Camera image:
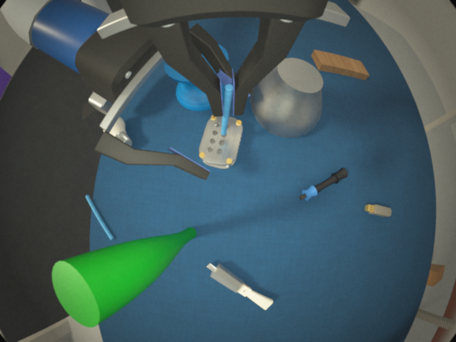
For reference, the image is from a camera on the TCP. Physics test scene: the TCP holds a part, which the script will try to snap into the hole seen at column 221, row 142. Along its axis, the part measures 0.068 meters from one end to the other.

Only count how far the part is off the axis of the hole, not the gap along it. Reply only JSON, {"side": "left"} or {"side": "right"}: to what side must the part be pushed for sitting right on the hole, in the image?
{"side": "left"}

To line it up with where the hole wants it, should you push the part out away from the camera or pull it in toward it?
Pull in

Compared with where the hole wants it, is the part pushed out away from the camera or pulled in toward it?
Pushed out

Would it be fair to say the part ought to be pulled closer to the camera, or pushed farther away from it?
pulled

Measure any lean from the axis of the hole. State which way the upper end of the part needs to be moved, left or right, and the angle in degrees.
Left, 4 degrees
